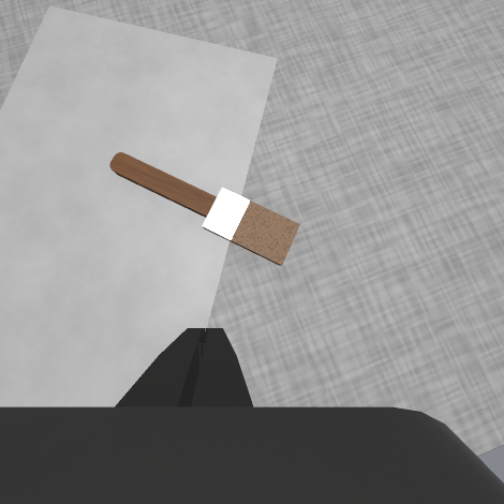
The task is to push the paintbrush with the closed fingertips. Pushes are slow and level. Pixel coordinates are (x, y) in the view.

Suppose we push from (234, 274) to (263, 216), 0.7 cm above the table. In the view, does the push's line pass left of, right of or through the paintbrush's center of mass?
Right of it

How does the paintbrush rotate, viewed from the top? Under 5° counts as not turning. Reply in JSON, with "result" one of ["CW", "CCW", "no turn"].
{"result": "CCW"}
